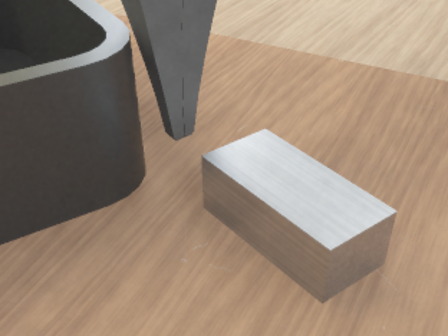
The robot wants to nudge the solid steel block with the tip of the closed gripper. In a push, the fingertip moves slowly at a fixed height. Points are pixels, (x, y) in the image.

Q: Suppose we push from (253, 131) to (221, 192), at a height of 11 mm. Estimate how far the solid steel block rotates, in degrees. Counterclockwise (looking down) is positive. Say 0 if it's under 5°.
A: 18
